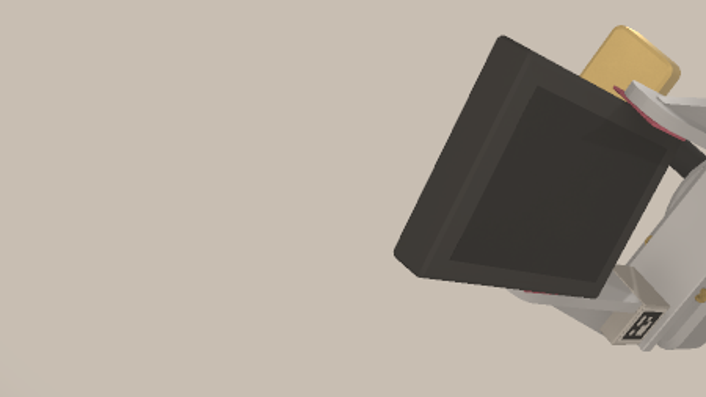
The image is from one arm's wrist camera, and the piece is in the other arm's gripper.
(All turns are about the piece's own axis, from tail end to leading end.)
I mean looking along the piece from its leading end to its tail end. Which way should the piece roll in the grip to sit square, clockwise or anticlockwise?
clockwise

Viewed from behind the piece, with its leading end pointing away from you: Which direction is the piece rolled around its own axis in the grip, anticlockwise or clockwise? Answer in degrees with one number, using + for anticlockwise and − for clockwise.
-12

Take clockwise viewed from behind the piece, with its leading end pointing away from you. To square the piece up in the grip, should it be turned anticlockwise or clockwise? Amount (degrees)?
anticlockwise, 12°
